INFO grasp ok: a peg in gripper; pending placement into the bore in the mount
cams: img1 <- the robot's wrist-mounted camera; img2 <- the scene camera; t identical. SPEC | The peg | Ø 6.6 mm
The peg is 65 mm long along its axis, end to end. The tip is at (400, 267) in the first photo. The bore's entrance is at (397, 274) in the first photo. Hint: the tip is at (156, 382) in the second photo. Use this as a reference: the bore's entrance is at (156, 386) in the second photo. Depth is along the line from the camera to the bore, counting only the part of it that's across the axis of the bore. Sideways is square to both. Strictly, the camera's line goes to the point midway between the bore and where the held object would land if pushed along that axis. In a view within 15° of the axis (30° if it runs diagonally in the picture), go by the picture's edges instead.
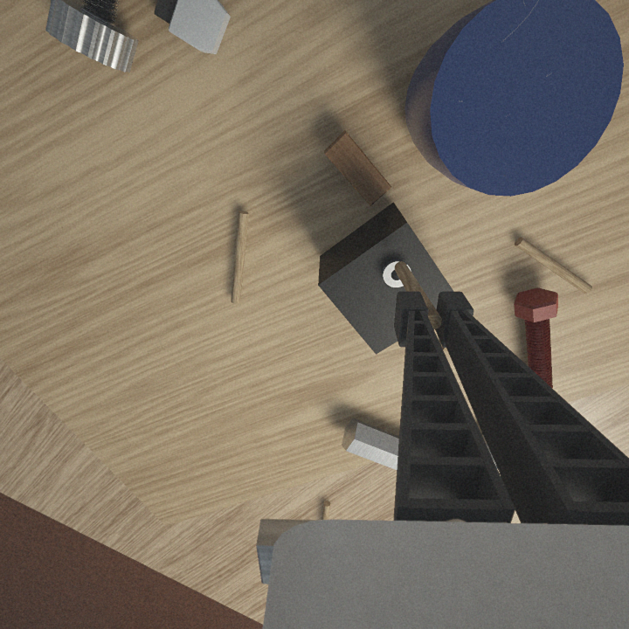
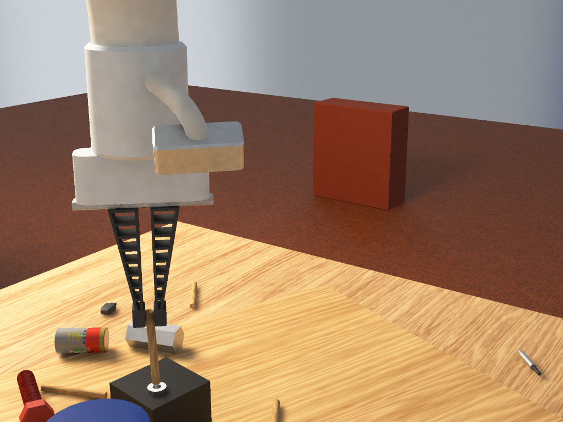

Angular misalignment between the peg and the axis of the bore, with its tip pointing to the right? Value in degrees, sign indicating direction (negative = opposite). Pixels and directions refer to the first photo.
-3

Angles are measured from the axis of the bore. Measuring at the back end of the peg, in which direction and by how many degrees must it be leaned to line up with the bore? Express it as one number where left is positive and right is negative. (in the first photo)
+3°

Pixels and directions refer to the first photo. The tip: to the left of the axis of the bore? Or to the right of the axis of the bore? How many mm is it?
3 mm right

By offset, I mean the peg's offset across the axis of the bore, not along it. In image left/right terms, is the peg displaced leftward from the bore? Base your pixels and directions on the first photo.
No

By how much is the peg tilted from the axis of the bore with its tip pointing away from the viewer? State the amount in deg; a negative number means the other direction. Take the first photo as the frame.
1

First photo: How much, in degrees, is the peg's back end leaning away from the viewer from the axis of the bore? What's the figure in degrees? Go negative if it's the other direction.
-1

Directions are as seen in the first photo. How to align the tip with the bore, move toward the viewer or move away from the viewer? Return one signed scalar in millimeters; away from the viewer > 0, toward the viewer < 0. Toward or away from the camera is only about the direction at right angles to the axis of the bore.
7

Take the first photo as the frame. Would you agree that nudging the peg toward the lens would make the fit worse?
Yes
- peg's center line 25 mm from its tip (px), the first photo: (410, 284)
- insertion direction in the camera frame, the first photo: [0.02, -0.46, 0.89]
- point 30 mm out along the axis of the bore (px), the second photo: (154, 353)
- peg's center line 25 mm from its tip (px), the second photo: (153, 355)
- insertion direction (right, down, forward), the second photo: [0.00, 0.95, 0.31]
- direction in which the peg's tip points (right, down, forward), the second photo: [0.03, 0.94, 0.35]
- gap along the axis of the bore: 8 mm
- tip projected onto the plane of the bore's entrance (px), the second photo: (156, 391)
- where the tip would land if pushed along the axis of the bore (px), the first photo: (398, 262)
